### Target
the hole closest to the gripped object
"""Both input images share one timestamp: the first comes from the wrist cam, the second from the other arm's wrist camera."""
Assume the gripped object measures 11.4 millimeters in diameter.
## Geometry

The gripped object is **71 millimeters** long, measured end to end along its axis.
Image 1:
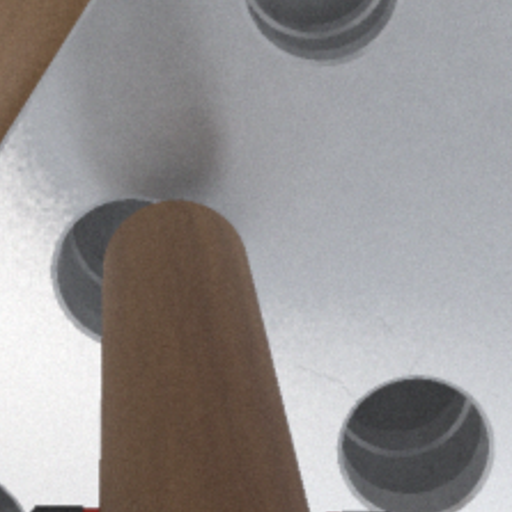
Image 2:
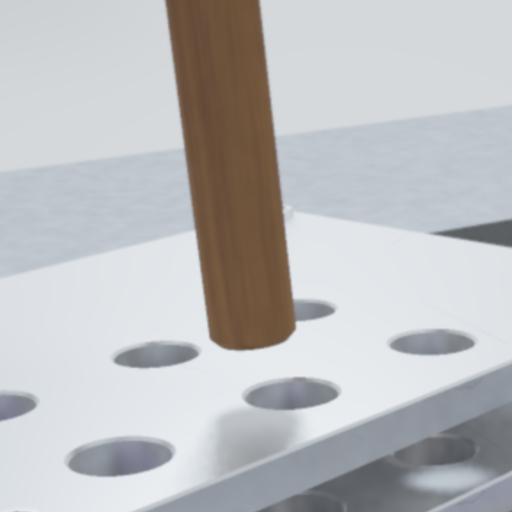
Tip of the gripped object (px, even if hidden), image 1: (175, 266)
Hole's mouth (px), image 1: (131, 273)
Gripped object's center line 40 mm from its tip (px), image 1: (195, 448)
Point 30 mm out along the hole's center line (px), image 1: (107, 383)
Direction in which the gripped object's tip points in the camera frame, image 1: [-0.04, -0.28, 0.96]
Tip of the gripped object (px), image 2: (253, 341)
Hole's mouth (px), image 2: (291, 393)
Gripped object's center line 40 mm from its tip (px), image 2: (215, 22)
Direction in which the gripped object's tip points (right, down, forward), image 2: [0.10, 0.95, 0.31]
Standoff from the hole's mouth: 8 mm
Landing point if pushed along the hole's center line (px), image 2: (257, 398)
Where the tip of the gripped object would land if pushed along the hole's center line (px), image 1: (178, 242)
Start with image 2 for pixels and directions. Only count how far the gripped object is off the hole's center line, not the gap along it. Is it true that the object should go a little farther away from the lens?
Yes
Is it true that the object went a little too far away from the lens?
No
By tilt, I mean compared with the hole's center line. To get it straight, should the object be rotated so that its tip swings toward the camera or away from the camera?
Away from the camera
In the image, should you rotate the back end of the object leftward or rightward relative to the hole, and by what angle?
Rightward, 3°
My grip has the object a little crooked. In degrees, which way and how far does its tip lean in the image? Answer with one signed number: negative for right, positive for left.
-3°
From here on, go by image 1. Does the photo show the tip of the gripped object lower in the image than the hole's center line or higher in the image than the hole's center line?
Higher
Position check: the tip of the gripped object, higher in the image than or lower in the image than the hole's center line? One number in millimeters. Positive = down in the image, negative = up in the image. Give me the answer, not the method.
-3
